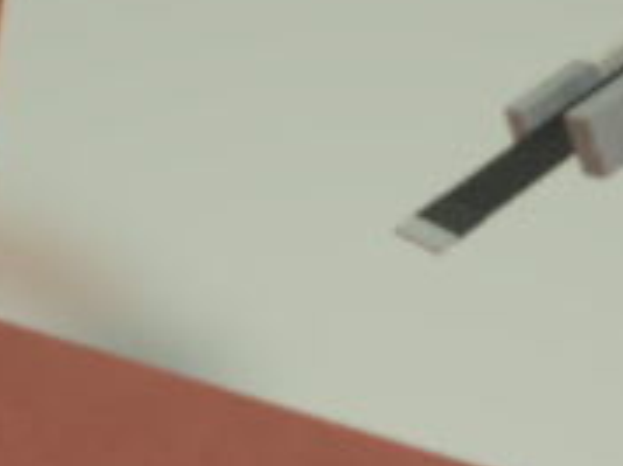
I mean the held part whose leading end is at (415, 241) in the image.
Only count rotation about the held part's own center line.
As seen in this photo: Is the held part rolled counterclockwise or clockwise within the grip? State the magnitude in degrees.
11 degrees clockwise
